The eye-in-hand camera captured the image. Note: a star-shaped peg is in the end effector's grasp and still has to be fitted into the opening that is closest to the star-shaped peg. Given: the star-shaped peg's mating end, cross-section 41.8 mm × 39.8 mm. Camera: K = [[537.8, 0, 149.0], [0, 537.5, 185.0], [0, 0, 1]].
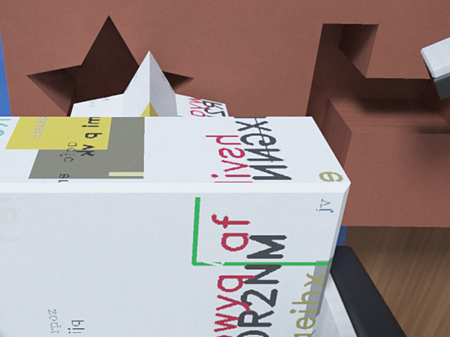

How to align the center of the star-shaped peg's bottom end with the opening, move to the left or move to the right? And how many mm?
Left, 11.4 mm

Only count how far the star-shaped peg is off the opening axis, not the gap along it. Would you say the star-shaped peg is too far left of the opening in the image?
No

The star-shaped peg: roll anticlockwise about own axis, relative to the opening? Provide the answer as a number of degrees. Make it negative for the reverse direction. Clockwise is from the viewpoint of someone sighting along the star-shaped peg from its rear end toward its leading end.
1

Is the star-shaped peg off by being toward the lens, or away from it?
Away from the lens, 4.8 mm.

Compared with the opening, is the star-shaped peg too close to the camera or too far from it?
Too far
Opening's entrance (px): [110, 102]
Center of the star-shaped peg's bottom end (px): [149, 126]
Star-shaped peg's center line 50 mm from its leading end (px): [149, 233]
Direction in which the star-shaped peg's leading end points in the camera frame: [0.00, -0.54, 0.84]
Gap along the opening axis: 3.7 mm
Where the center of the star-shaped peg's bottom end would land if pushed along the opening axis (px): [149, 120]
